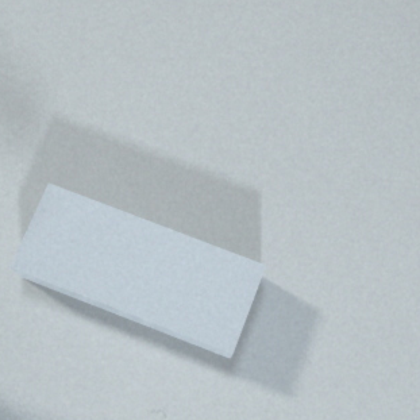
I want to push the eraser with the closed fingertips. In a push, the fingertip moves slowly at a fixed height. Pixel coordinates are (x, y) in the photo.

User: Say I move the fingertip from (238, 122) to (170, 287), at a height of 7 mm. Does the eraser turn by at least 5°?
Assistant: Yes.

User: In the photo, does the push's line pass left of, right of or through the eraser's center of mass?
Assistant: Right of it
